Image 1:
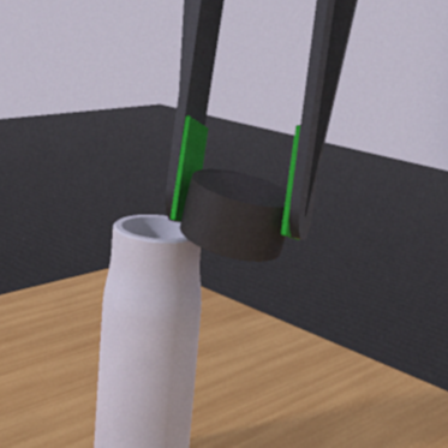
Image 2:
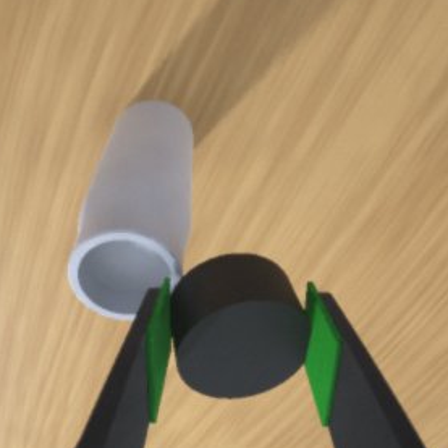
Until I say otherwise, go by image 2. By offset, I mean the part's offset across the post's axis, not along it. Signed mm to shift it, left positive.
31.5 mm

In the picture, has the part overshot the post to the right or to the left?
It has overshot to the right.

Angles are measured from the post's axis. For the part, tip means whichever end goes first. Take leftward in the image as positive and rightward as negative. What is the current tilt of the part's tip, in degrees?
9°

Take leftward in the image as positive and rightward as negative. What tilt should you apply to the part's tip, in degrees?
-9°

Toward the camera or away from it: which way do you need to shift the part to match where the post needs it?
Toward

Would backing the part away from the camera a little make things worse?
Yes

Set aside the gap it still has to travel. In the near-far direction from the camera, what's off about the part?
It's too far from the camera.
